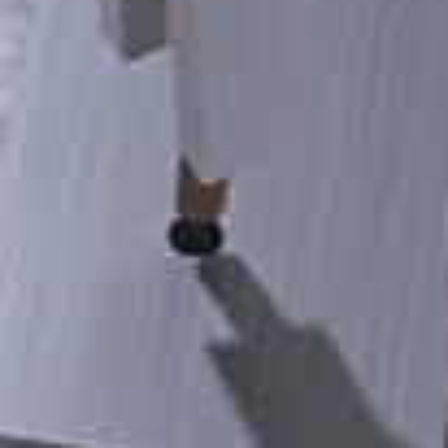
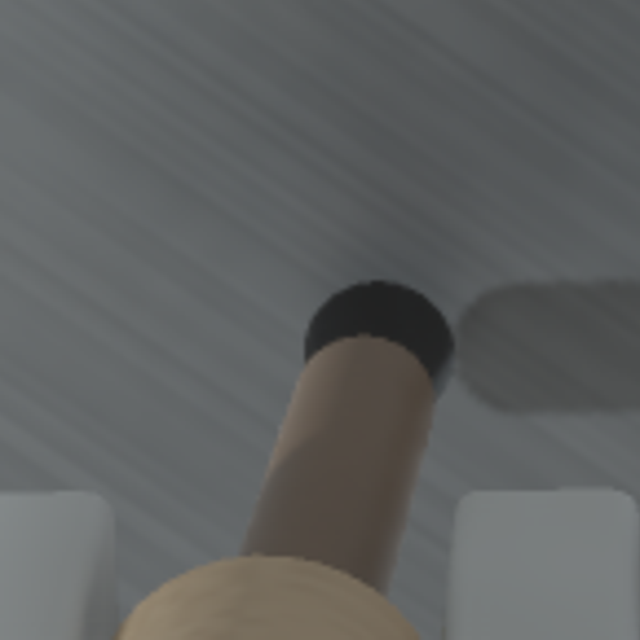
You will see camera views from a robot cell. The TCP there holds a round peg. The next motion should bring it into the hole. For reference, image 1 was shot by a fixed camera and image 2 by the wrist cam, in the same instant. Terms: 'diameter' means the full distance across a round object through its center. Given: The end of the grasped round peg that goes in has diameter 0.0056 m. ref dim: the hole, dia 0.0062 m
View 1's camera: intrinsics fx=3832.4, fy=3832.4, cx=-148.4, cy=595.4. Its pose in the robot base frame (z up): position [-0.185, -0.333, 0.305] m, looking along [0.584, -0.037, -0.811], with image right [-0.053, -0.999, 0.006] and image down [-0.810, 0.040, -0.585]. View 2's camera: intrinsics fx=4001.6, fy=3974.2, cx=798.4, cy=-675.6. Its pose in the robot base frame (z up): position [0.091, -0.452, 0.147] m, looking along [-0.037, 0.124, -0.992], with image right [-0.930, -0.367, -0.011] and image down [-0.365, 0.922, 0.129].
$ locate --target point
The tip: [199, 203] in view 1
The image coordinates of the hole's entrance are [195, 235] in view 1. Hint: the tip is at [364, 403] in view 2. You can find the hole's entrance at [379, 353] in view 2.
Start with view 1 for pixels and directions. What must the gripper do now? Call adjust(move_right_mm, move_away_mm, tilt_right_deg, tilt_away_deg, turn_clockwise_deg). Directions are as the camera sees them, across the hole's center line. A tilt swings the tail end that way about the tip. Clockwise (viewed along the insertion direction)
adjust(0.0, 0.0, 0, 0, 0)
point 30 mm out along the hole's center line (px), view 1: [218, 40]
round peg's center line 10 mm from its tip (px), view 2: [332, 510]
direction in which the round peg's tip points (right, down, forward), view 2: [0.01, -0.13, 0.99]
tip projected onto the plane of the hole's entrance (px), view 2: [380, 352]
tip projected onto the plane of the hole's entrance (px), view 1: [195, 235]
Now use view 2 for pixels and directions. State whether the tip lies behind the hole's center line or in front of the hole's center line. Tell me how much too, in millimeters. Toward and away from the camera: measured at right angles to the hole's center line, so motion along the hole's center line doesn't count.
0 mm
